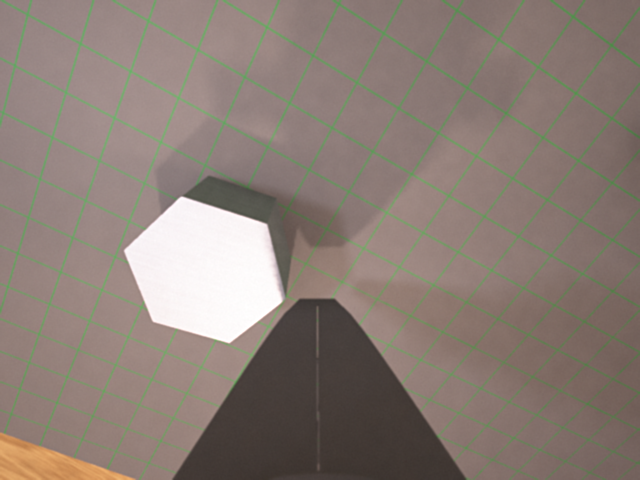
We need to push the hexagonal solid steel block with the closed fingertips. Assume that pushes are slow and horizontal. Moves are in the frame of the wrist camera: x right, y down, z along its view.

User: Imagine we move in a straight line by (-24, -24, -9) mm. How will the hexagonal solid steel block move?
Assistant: It slides, and turns counterclockwise by about 25° (seen from above).

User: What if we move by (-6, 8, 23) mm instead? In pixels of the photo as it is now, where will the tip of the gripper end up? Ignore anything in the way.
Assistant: (306, 311)
